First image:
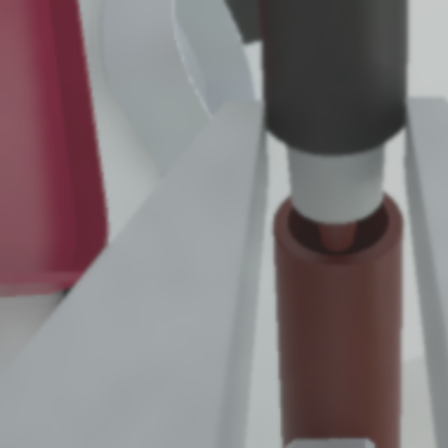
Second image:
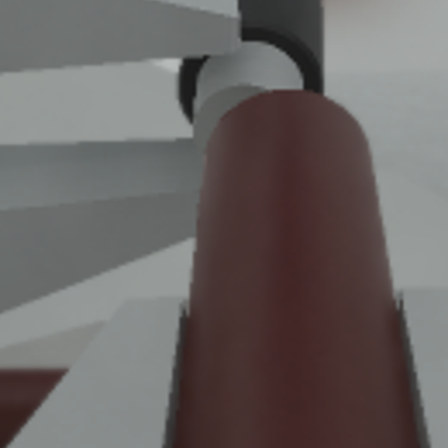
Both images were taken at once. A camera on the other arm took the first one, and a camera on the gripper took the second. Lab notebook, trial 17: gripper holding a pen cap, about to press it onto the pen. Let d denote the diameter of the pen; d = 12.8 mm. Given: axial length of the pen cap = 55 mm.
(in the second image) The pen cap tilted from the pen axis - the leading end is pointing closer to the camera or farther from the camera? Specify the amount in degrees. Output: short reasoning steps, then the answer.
If it were straight, the pen cap would be seen about 29° from end-on
It's seen about 29° from end-on
Its tail end leans 29 - 29 = 0°
=> 0 degrees

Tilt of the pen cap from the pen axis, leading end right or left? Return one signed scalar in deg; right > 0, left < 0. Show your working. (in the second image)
Leading end at (287, 163)
30 mm back along its center line: (293, 348)
If it were straight, that would be at (279, 348)
The difference has a component of 13.7 px right
At about 12.42 px/mm, that's 13.7 / 12.42 = 1.1 mm
Its tail end leans asin(1.1 / 30) = 2° that way, so its leading end points left
=> -2

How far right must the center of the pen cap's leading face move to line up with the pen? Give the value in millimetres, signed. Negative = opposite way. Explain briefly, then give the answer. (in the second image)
Leading end at (287, 163), pen at (241, 163)
Gap along the axis ≈ 0.5 mm
Pushed straight on, it lands at (288, 161)
Its miss has a component of 46.3 px right
Scale that way ≈ 9.52 px/mm
Offset = 46.3 / 9.52 = 4.9 mm
=> -4.9

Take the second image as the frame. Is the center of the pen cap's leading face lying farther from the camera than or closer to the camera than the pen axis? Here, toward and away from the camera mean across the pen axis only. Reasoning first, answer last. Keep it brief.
The second image: leading end at (287, 163), pen at (241, 163)
The first image: leading end at (338, 218), pen at (337, 240)
Let g be the gap along the axis, d the offset away from the second image's camera, and s the offset to the right in the second image
s ≈ 4.9 mm
In the second image it looks -0.5 mm out along the axis: 0.49 g + 0.87 d - 0.03 s = -0.5
In the first image it looks -2.7 mm out along the axis: 0.79 g + 0.07 d - 0.61 s = -2.7
Solving: g = 0.4 mm, d = -0.6 mm
=> Closer
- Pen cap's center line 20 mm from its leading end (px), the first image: (339, 338)
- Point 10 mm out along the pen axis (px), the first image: (338, 306)
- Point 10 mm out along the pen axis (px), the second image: (235, 214)
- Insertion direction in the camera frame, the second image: [0.00, -0.34, 0.94]
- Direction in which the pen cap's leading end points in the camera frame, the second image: [-0.03, -0.34, 0.94]
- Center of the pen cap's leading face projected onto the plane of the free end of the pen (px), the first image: (338, 215)

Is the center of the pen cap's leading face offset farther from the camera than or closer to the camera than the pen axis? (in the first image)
Farther

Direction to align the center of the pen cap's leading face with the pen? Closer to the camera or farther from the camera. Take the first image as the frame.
Closer
